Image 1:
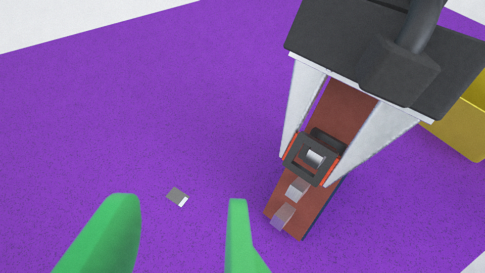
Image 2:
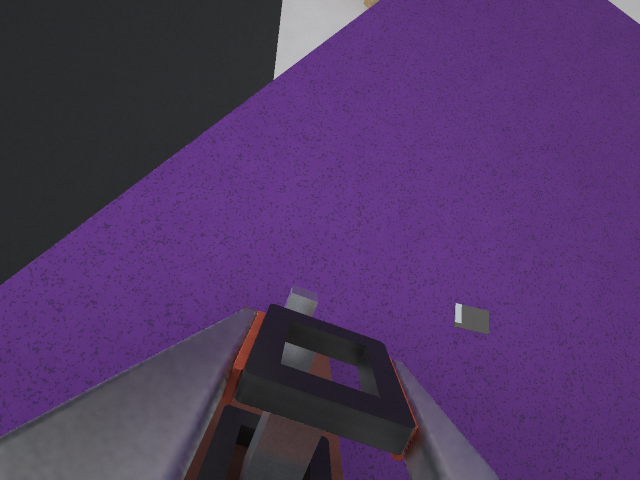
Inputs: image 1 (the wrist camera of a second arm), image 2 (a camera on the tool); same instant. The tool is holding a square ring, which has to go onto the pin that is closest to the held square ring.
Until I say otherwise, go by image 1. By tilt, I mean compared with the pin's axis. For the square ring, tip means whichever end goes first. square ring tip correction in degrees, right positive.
2
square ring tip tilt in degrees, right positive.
-2
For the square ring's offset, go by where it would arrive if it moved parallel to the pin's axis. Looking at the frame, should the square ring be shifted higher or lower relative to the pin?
Lower
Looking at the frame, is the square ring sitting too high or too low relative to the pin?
Too high
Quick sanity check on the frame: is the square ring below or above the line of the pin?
Above
